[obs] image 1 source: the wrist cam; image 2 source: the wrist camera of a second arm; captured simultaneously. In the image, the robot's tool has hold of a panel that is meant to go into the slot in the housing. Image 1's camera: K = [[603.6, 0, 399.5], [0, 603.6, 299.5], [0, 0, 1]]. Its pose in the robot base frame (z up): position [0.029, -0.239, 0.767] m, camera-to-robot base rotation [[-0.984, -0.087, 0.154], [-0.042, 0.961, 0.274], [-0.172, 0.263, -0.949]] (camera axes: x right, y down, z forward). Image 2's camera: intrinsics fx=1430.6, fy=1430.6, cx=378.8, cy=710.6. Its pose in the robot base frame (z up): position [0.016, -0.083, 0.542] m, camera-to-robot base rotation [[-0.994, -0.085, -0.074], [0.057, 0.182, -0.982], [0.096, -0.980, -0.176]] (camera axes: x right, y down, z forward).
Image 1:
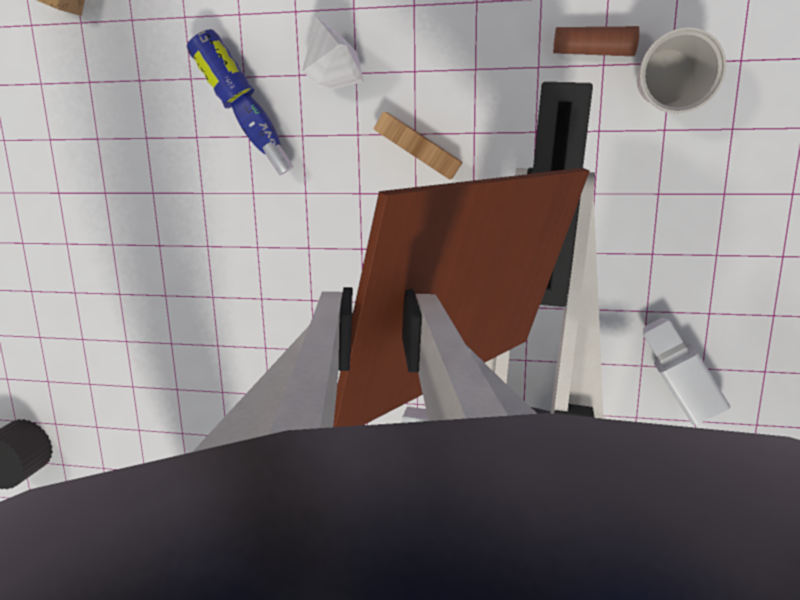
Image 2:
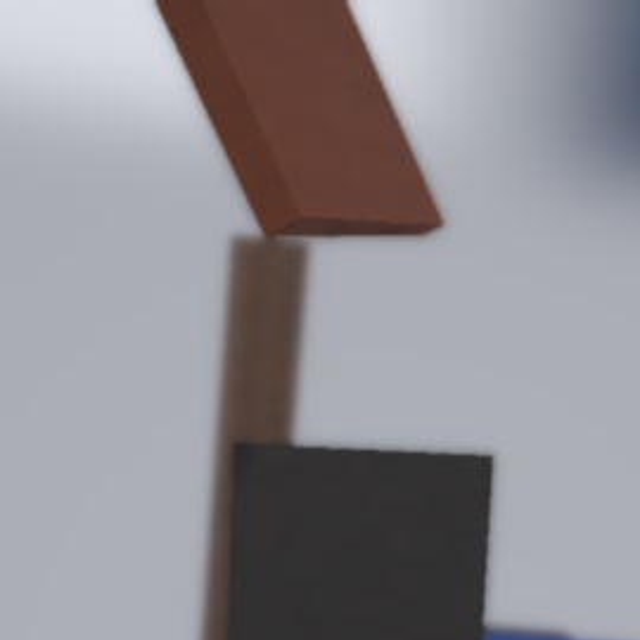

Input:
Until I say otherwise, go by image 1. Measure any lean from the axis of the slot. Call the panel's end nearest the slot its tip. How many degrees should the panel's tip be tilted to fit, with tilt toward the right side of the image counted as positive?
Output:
-28°
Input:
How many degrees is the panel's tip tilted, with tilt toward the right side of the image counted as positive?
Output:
28°
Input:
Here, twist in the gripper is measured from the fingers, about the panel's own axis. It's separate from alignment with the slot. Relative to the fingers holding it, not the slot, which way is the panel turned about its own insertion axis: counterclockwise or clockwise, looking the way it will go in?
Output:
Clockwise
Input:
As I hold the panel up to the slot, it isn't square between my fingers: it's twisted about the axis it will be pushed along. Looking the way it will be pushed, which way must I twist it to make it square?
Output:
Counterclockwise
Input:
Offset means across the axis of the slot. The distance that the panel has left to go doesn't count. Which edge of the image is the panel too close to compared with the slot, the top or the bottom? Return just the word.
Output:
bottom
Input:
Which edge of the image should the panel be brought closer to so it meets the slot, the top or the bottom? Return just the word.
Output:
top
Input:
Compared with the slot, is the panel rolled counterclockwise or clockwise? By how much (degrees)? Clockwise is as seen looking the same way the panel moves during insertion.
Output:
15° clockwise
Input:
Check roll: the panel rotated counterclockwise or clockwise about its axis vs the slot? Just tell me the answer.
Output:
Clockwise
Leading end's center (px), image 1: (553, 260)
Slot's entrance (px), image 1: (554, 199)
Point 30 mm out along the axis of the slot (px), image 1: (556, 209)
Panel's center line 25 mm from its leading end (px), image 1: (515, 273)
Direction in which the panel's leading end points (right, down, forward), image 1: [0.65, -0.21, 0.73]
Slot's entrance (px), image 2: (344, 447)
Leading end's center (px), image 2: (380, 231)
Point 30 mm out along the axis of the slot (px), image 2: (359, 100)
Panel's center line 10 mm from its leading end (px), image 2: (323, 104)
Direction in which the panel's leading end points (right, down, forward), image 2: [0.42, 0.88, 0.22]
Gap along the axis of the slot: 16.4 mm
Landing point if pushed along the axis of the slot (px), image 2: (370, 448)
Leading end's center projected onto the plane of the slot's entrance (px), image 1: (552, 251)
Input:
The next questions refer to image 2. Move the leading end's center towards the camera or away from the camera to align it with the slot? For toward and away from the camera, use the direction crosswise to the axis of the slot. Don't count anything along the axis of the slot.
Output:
Away
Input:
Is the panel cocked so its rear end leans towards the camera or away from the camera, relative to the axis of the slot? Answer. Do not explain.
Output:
Towards
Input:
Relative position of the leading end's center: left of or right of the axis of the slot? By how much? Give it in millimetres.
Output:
2.2 mm right
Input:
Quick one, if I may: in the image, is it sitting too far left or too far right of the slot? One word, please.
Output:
right
